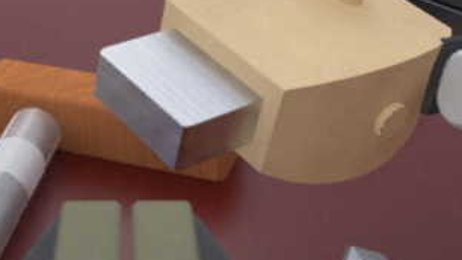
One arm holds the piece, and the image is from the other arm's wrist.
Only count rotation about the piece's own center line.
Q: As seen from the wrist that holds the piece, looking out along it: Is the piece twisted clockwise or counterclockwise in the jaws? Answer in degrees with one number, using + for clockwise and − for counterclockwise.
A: -11.8
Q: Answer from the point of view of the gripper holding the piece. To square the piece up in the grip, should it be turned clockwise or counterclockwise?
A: clockwise
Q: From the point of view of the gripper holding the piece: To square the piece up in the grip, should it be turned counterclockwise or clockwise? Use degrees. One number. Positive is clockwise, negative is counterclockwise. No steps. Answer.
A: 11.8
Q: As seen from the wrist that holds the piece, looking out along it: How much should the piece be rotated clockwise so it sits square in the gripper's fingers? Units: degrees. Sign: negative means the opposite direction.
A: 11.8
